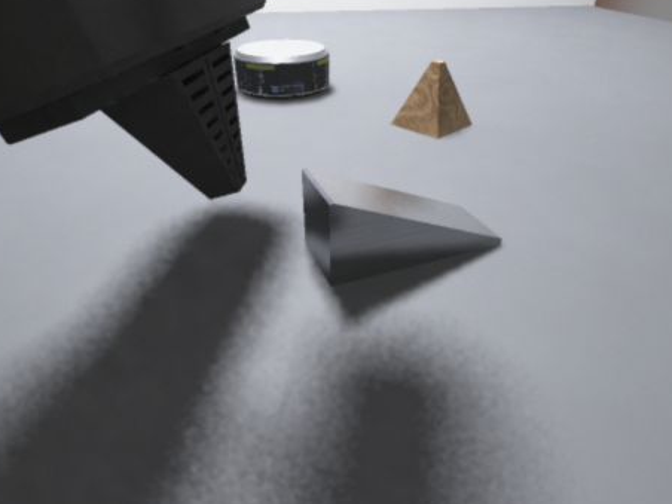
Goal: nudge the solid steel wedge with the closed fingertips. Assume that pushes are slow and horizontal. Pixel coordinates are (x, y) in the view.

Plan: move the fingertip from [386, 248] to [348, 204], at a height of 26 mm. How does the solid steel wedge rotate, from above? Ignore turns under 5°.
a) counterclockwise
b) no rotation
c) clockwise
c
